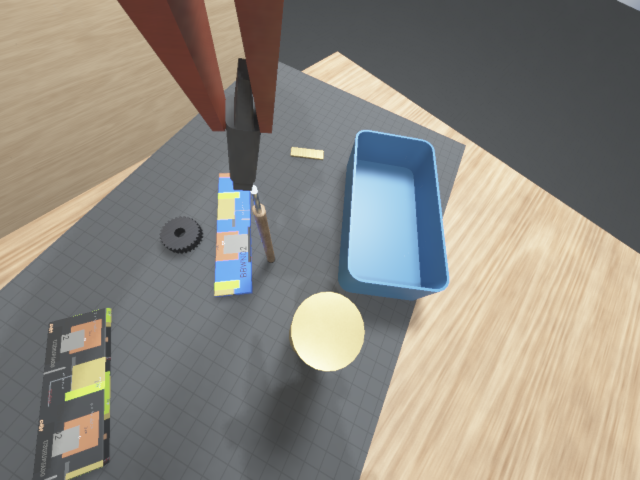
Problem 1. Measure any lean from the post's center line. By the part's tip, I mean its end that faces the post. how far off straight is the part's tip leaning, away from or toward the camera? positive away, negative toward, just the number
+9°
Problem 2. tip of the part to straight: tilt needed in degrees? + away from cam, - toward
-9°
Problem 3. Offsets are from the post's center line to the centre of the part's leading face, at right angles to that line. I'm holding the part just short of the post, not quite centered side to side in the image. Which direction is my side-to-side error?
Leftward.
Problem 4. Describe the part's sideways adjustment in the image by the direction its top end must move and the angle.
Left, 9°
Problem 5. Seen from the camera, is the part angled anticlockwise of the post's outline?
No
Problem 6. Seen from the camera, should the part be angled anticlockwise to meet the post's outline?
Yes
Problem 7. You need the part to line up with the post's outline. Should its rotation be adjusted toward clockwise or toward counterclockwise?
It should be adjusted toward counterclockwise.
